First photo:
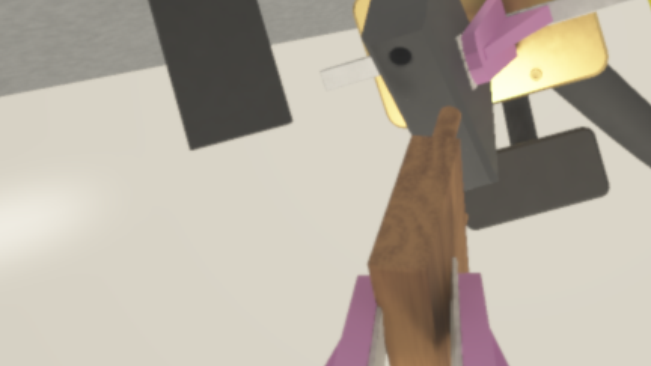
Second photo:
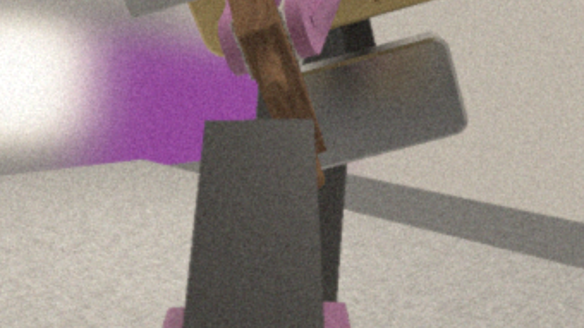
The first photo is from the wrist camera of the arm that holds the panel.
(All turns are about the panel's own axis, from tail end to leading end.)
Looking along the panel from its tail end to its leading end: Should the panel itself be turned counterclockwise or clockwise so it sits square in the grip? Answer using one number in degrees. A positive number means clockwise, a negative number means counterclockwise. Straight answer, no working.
5

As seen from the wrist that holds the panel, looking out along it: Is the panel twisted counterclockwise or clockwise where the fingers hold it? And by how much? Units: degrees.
5° counterclockwise

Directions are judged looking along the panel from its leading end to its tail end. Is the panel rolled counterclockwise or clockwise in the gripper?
Clockwise

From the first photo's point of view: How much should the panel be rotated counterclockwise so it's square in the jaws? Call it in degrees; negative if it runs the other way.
-5
